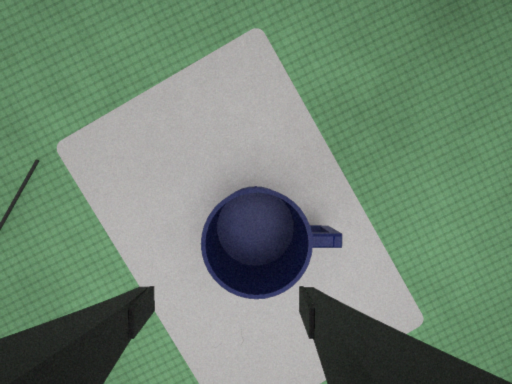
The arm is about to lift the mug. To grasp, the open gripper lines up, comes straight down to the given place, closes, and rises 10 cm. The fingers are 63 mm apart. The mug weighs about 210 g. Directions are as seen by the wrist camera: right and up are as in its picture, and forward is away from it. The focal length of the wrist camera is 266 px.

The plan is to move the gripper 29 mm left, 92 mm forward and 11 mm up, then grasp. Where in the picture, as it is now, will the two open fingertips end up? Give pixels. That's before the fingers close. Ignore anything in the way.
(162, 236) and (243, 237)

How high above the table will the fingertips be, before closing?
69 mm

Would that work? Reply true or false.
true

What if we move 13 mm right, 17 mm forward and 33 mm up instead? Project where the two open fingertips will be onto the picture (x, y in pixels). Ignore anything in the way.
(193, 218) and (318, 219)

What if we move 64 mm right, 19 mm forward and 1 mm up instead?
(294, 282) and (417, 282)

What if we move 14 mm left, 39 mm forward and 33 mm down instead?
(157, 328) and (265, 328)

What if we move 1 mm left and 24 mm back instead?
(125, 326) and (306, 326)
